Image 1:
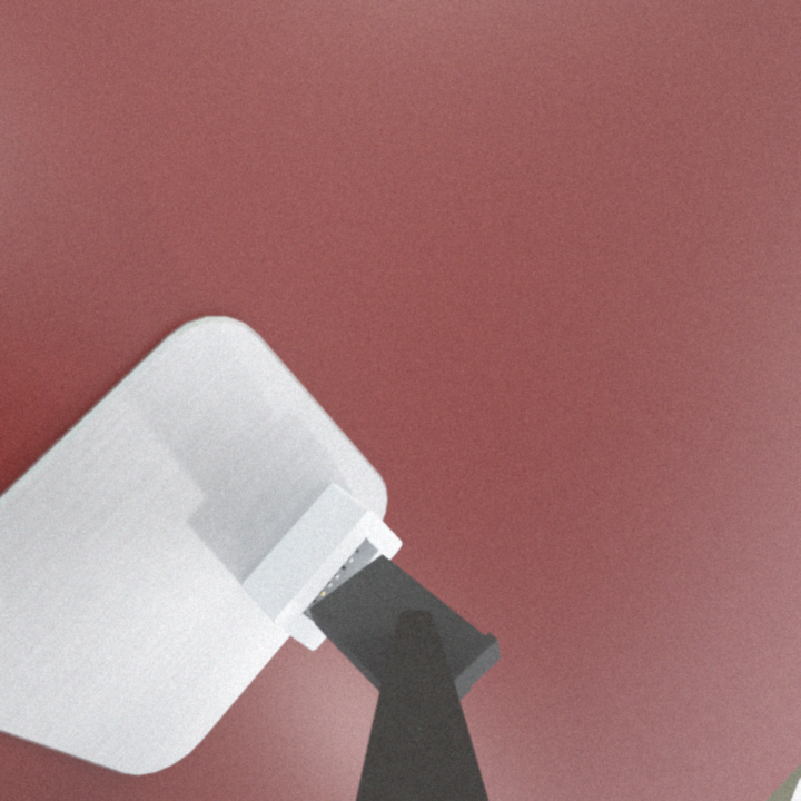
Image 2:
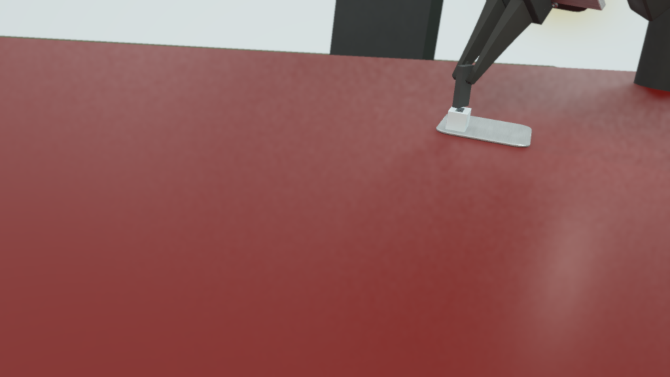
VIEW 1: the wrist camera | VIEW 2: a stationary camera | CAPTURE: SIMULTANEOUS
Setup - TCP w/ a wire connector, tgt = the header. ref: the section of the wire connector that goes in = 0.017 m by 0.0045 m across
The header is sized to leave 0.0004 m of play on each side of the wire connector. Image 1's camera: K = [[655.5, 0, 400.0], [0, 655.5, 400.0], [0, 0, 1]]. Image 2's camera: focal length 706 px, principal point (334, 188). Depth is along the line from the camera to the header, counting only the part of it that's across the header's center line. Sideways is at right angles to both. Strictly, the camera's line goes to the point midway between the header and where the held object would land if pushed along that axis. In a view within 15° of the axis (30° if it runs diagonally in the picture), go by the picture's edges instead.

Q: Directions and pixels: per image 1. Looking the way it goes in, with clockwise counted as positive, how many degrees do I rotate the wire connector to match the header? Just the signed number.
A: -20

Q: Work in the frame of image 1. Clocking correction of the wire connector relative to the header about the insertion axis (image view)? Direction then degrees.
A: CCW 20 deg

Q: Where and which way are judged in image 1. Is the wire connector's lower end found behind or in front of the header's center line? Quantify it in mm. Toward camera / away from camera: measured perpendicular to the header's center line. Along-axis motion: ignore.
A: 0.1 mm behind

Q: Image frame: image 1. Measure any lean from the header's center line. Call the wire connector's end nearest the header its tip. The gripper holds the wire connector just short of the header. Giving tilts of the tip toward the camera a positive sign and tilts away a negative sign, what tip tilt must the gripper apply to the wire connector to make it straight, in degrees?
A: -2°

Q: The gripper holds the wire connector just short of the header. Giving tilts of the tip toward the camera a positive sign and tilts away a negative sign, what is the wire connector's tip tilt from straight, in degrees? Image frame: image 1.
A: +2°

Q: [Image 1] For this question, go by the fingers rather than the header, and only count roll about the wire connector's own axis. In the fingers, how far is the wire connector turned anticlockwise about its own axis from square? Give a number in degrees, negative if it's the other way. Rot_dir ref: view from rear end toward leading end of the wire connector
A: 11
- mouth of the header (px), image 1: (341, 580)
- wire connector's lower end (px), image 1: (348, 587)
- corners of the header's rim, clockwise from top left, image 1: (366, 537), (379, 550), (317, 624), (301, 613)
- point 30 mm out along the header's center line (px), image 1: (449, 679)
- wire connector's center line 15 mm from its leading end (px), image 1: (400, 634)
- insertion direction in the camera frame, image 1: [-0.62, -0.31, 0.72]
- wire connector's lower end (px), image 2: (460, 106)
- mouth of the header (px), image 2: (460, 109)
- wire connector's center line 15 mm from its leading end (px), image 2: (463, 85)
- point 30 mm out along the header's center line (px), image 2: (467, 67)
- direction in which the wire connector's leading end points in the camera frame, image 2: [-0.08, 0.95, 0.30]
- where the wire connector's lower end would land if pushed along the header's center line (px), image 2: (459, 109)
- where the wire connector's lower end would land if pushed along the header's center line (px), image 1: (341, 581)
